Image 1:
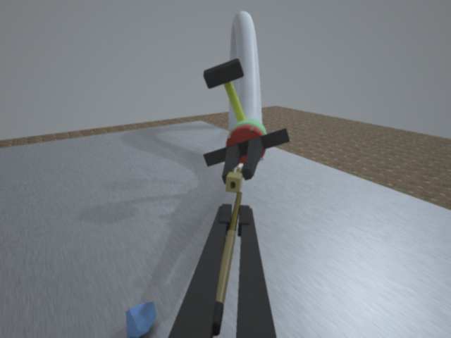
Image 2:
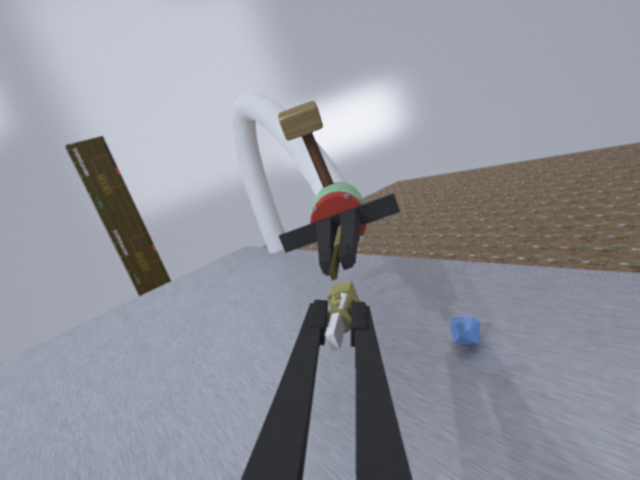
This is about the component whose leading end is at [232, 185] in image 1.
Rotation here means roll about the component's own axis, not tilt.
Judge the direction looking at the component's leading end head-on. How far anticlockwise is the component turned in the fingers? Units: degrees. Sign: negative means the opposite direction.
-22
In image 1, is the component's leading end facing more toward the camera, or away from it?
Toward
